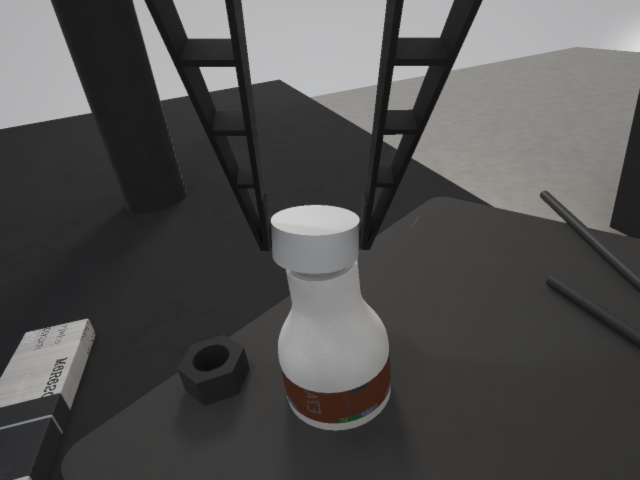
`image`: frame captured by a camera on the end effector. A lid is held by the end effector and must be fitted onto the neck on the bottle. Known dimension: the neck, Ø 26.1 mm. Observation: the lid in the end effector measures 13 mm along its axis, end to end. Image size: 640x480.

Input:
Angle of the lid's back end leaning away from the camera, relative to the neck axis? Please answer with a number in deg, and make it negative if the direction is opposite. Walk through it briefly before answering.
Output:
If it were straight, the lid would be seen about 59° from end-on
It's seen about 66° from end-on
Its back end leans 66 - 59 = 7° further from the camera, so its lower end points nearer to the camera
So: 7
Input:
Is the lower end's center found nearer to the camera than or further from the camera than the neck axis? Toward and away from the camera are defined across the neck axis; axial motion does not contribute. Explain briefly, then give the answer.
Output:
Lower end at (315, 254), neck at (321, 261)
Gap along the axis ≈ 5.9 mm
Pushed straight on, it lands at (317, 269)
Its miss has a component of 7.5 px nearer to the camera
Scale that way ≈ 1.5 px/mm
Offset = 7.5 / 1.5 = 5.0 mm
So: Nearer
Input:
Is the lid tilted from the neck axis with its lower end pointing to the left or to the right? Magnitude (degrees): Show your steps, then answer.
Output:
Lower end at (315, 254)
10 mm back along its center line: (315, 227)
If it were straight, that would be at (311, 229)
The difference has a component of 3.7 px to the right
At about 3.0 px/mm, that's 3.7 / 3.0 = 1.2 mm
Its back end leans asin(1.2 / 10) = 7° that way, so its lower end points to the left
So: Left, 7°
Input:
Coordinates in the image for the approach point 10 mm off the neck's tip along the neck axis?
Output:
(317, 237)
